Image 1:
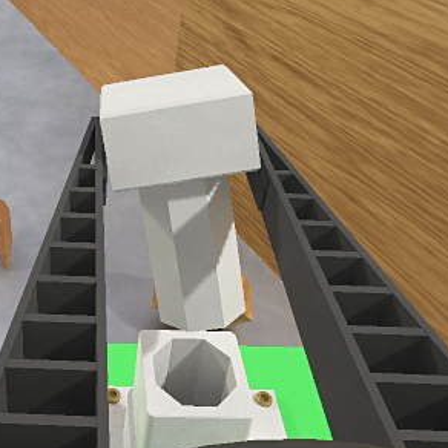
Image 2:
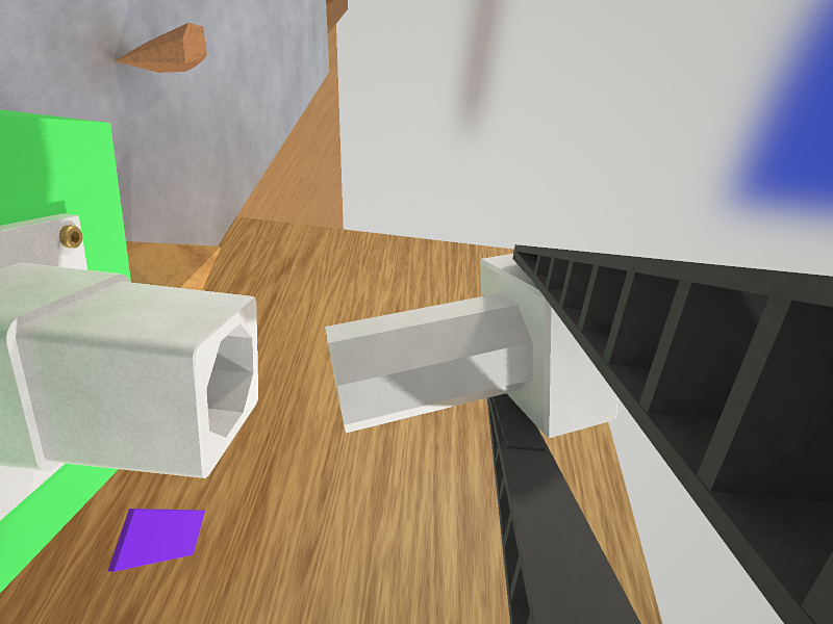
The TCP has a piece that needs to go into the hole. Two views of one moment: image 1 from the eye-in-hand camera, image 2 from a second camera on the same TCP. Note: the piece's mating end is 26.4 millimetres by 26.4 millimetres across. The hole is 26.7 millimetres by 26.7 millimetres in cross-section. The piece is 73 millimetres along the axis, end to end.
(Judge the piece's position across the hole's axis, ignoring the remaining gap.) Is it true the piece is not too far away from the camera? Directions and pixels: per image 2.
No
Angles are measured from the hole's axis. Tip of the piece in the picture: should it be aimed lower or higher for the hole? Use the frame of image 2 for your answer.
higher
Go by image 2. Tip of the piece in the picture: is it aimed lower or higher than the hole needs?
lower
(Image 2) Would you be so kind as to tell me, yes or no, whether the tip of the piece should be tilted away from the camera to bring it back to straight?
Yes
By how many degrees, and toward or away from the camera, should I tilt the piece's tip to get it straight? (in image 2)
9 degrees, away from the camera.
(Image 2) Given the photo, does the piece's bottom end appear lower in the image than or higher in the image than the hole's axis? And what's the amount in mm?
Higher, 2.9 mm
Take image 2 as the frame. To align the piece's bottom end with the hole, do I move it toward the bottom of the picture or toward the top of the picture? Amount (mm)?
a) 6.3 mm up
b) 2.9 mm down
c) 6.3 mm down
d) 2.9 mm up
b
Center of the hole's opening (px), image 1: [193, 370]
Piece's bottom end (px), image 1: [200, 306]
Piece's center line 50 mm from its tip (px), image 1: [178, 160]
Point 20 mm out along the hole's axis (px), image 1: [201, 330]
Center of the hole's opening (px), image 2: [233, 380]
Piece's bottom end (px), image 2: [335, 379]
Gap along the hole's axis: 24.6 mm
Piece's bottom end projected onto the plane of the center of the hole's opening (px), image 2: [241, 369]
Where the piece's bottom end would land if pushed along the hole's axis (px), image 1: [191, 356]
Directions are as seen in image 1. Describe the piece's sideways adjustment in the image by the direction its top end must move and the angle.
Right, 16°
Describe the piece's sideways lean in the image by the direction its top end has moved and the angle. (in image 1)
Left, 16°
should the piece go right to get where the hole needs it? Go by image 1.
yes
